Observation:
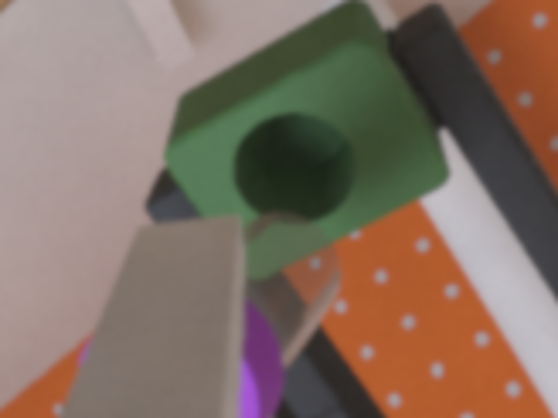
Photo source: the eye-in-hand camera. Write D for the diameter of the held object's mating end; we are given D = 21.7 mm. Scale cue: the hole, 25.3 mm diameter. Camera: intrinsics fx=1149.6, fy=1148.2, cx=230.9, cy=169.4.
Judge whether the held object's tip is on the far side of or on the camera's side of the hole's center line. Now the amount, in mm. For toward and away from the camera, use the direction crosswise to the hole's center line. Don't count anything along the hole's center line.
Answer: Far side, 7.3 mm
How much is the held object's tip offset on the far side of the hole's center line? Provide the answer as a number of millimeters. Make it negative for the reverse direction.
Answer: +7.3
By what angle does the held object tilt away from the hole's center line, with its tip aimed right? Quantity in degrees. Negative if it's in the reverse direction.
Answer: +14.3
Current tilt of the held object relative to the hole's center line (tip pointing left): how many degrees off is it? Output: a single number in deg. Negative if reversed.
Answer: -14.3
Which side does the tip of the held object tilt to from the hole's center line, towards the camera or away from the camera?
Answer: Away
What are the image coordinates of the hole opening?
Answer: (294, 170)
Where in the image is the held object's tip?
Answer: (284, 267)
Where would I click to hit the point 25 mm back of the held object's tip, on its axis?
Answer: (245, 310)
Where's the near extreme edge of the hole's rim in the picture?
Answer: (295, 112)
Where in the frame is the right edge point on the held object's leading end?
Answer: (336, 273)
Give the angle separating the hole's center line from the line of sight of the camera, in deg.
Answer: 24.9°
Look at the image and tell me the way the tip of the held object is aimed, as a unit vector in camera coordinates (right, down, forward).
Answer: [0.30, -0.20, 0.93]
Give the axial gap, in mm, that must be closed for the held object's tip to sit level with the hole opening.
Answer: 27.5 mm
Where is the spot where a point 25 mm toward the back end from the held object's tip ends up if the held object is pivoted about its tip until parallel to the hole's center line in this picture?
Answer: (282, 343)
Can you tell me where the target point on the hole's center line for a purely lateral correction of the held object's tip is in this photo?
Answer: (293, 233)
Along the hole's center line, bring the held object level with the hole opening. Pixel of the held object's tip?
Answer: (286, 201)
